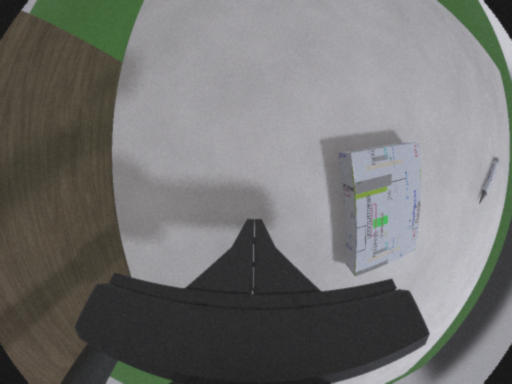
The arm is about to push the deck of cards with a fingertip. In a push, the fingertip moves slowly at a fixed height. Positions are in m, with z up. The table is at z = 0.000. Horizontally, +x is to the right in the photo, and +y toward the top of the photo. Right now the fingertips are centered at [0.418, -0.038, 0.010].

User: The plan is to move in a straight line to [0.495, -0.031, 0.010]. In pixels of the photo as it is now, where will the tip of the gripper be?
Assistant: [370, 210]

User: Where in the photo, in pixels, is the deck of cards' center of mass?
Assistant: [385, 208]

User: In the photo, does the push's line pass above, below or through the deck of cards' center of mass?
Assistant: Through it

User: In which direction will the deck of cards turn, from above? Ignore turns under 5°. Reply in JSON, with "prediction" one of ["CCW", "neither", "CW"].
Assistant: {"prediction": "neither"}
